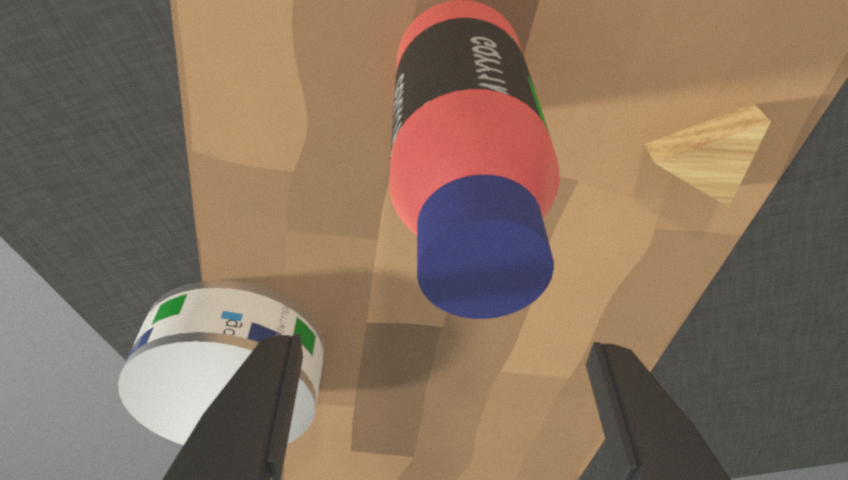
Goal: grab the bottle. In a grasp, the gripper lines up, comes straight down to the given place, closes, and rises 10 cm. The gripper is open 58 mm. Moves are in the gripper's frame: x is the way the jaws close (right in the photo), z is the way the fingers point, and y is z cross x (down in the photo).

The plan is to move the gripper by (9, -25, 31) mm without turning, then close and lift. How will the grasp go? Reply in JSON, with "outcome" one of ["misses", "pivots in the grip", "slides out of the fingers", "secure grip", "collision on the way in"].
{"outcome": "slides out of the fingers"}

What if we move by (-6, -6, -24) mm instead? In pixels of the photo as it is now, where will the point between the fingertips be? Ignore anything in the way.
(421, 438)

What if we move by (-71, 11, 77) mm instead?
(203, 168)

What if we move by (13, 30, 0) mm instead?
(493, 430)

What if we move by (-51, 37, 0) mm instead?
(220, 441)

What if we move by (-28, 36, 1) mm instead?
(317, 440)

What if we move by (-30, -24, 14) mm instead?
(297, 208)

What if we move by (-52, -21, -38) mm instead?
(61, 465)
